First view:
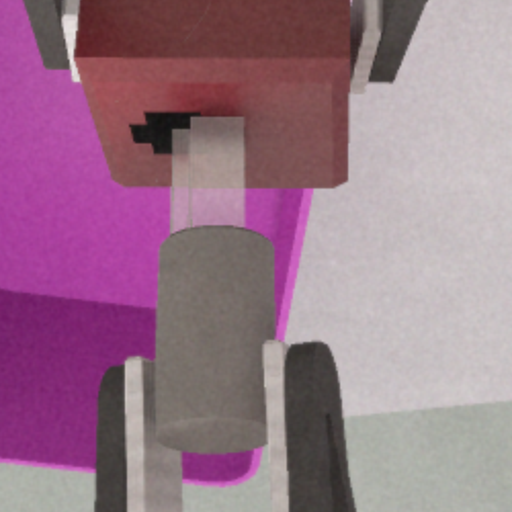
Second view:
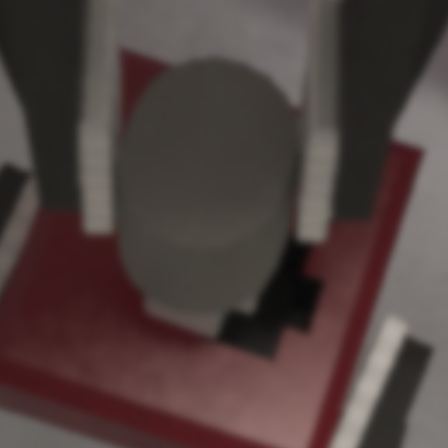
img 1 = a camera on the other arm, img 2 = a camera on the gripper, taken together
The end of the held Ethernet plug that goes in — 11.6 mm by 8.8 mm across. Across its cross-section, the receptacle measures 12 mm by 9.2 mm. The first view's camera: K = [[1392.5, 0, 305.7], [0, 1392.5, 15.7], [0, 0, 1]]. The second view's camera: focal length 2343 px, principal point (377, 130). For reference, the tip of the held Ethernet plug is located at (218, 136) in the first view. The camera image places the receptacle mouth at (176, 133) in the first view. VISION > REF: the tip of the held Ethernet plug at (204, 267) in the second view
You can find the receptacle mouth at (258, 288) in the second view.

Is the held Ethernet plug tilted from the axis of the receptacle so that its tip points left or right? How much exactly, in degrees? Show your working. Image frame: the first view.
Tip at (218, 136)
30 mm back along its center line: (215, 373)
If it were straight, that would be at (205, 373)
The difference has a component of 9.6 px right
At about 8.83 px/mm, that's 9.6 / 8.83 = 1.1 mm
Its back end leans asin(1.1 / 30) = 2° that way, so its tip points left
Answer: Left, 2°
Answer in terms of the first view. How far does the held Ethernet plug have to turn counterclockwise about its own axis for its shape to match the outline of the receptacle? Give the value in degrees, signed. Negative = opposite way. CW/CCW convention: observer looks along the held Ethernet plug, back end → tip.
3
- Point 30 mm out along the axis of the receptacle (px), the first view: (159, 370)
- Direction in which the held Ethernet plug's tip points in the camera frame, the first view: [-0.02, -0.85, 0.52]
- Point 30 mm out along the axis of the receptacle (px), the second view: (283, 205)
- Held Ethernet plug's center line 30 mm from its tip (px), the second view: (207, 176)
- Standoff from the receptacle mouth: 0.3 mm
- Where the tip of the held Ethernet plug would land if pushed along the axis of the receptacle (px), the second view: (204, 267)
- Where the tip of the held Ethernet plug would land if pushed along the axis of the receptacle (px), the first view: (218, 134)
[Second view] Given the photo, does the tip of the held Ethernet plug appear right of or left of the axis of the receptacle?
Left
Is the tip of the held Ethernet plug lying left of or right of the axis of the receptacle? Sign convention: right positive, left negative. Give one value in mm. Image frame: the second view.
-4.9
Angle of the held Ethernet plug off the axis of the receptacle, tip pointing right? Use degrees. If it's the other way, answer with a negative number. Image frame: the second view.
2
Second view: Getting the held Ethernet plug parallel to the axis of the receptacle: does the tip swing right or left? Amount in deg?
Left, 2°
